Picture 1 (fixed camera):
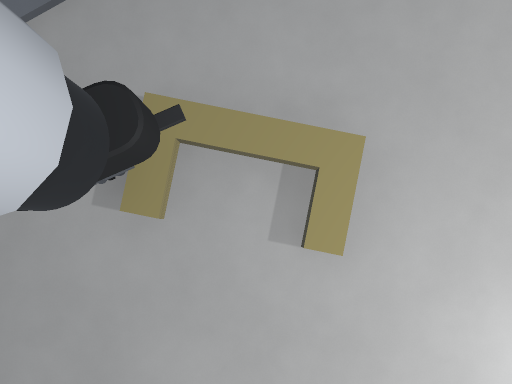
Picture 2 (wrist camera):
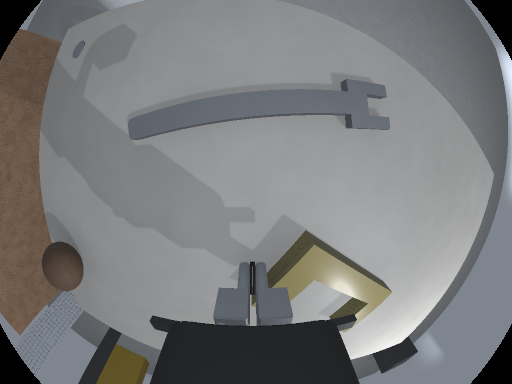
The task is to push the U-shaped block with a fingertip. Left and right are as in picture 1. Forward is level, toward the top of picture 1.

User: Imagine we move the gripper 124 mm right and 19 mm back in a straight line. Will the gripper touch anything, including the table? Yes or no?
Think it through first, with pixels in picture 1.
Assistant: Path of the gripper's tip: (107, 167) to (291, 195)
Height above the table: 8 mm to 8 mm
After 6 mm, a finger hits the U-shaped block at (129, 170).
Answer: Yes
